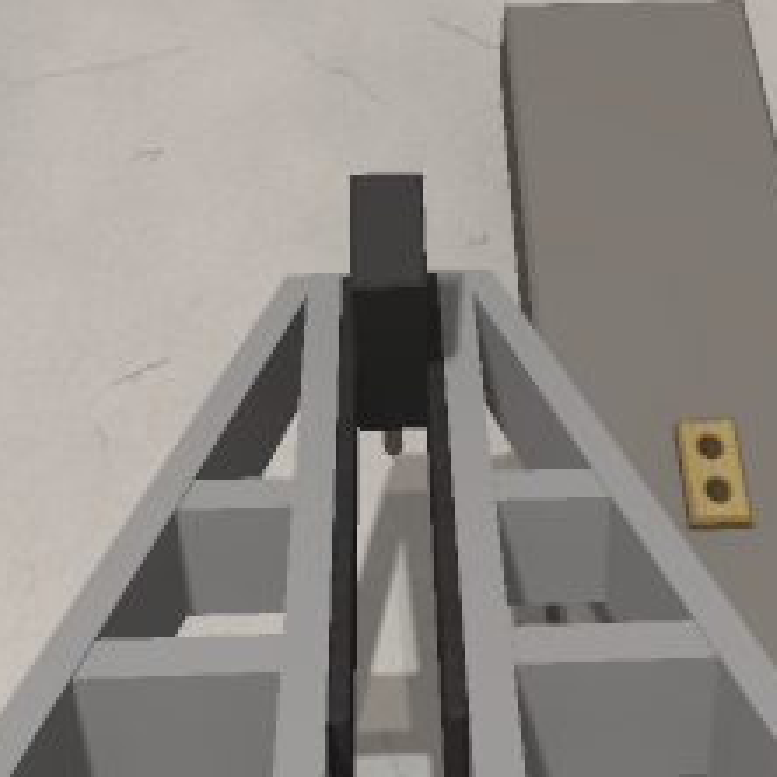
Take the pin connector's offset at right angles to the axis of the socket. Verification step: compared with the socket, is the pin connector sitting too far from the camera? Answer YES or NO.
NO
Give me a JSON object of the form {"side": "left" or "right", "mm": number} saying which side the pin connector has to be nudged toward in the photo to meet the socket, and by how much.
{"side": "right", "mm": 24}
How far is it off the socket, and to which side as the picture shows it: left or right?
24 mm to the left
